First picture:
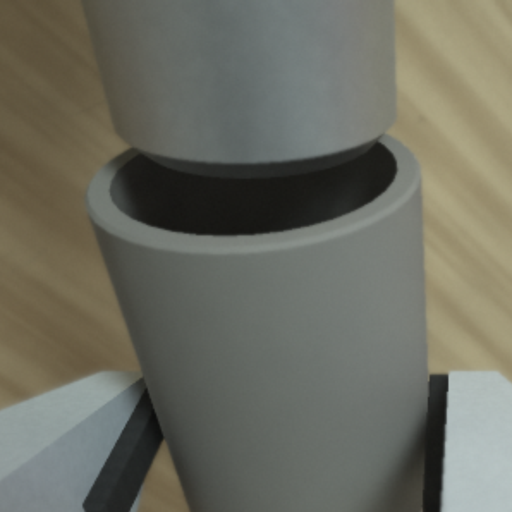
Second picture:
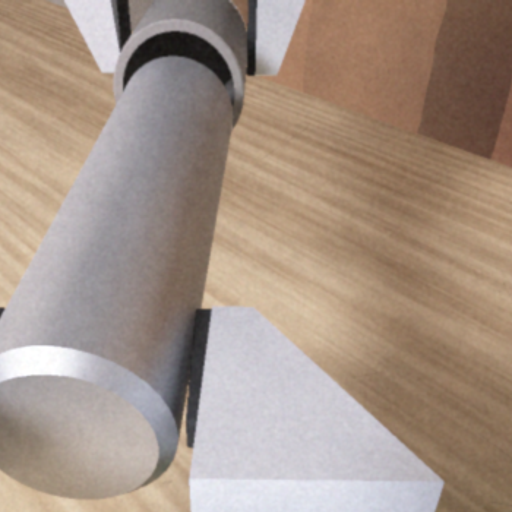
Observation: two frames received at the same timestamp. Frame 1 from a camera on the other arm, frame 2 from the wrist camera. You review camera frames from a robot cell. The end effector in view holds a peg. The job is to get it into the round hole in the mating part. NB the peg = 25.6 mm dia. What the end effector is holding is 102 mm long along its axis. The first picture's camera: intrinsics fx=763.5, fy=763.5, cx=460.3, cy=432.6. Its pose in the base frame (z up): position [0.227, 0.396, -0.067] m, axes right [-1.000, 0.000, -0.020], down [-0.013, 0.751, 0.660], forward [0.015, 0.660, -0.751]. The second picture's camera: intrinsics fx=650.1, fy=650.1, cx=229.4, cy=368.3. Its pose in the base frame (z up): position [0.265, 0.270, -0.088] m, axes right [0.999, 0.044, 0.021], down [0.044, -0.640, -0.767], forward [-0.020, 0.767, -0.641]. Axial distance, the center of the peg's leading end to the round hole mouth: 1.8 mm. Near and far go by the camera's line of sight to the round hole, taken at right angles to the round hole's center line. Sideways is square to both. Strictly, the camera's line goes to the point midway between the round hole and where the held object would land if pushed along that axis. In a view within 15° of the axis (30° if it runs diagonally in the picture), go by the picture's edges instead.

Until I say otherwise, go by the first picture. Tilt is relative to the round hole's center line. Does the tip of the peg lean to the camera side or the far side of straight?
It leans to the camera side, by 2°.
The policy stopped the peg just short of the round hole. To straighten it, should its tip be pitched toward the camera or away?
Its tip should be pitched away from the camera.
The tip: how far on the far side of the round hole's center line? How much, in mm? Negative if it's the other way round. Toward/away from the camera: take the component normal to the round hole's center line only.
3.7
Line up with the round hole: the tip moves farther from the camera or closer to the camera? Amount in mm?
Closer, 3.7 mm
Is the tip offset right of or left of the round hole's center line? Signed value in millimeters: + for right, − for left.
1.0
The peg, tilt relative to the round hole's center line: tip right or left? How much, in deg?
Left, 2°
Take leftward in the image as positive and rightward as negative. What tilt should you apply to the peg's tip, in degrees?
-2°
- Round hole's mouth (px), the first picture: (257, 171)
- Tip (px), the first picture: (262, 135)
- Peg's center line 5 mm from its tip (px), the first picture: (254, 79)
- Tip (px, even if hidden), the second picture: (178, 112)
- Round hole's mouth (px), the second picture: (178, 92)
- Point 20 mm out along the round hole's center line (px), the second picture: (168, 123)
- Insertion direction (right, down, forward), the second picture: [0.04, -0.64, 0.77]
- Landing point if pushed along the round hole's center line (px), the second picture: (179, 109)
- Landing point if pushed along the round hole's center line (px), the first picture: (265, 154)
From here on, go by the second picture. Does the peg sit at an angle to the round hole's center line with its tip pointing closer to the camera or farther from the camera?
Closer
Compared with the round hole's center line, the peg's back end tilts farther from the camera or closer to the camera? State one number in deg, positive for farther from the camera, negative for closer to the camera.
2
